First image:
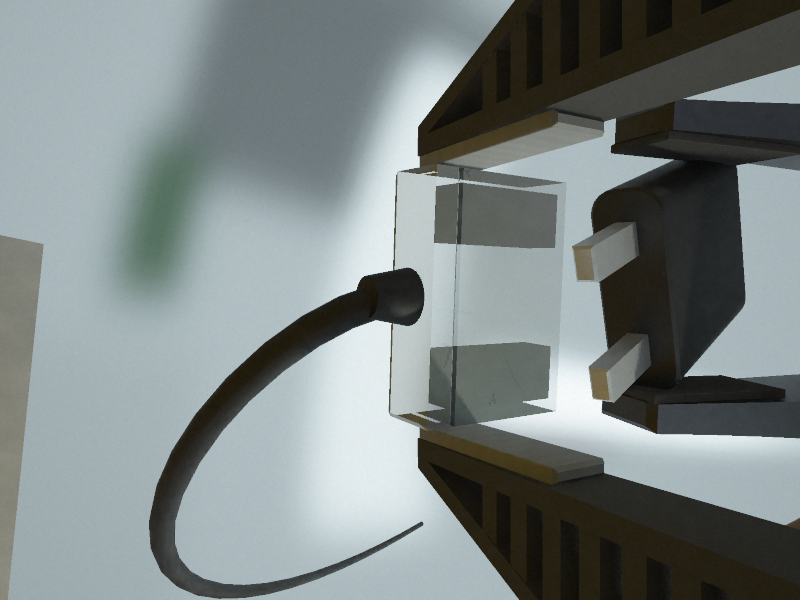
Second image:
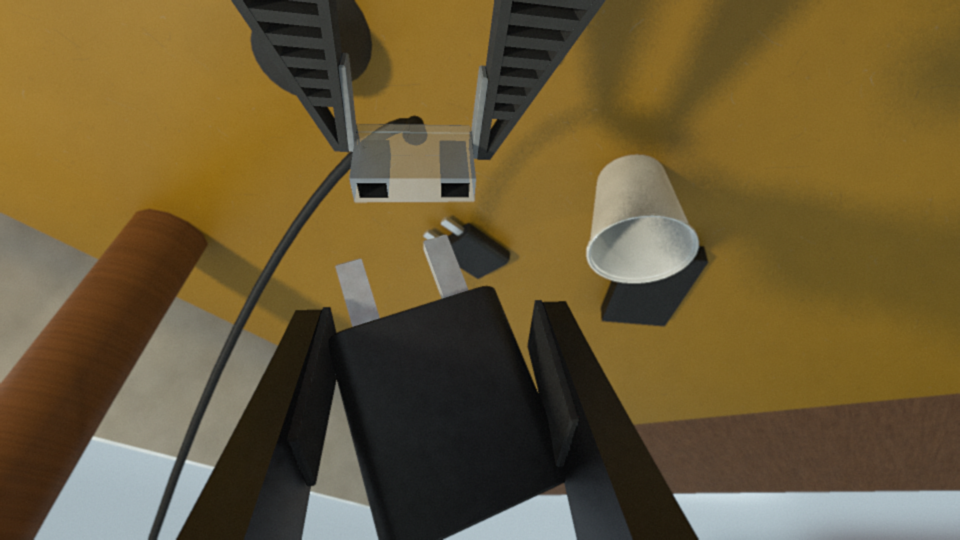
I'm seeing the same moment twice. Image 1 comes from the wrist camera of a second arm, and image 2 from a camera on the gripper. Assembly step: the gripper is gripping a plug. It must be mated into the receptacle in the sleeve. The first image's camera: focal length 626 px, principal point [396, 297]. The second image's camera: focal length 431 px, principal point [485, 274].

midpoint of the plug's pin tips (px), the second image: [392, 251]
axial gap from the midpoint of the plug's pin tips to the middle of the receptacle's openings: 17.7 mm
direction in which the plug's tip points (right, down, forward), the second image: [-0.36, -0.87, 0.33]
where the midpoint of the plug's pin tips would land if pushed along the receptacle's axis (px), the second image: [395, 201]

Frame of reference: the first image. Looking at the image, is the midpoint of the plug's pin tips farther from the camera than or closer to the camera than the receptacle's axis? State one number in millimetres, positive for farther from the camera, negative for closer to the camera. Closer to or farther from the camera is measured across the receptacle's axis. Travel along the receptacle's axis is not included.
4.8

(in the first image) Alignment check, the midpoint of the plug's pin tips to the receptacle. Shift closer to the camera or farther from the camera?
closer
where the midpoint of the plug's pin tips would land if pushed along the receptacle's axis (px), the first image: [517, 330]

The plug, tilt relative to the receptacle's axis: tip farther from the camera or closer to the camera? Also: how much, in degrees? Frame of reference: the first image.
closer, 11°

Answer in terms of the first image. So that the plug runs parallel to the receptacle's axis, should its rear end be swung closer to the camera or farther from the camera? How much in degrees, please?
closer, 11°

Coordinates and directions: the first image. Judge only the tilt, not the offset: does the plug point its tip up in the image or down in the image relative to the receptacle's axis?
down

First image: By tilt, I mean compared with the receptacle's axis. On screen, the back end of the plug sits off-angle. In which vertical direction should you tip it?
Down
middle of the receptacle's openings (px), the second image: [414, 190]
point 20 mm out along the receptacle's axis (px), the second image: [414, 247]

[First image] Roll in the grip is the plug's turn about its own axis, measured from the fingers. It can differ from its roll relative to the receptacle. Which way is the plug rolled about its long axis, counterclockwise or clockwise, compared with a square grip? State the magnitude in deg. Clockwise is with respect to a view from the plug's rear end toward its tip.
clockwise, 2°
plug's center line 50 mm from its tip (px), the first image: [691, 250]
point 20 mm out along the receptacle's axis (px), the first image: [623, 296]
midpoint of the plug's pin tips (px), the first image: [592, 326]
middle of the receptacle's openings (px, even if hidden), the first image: [539, 296]
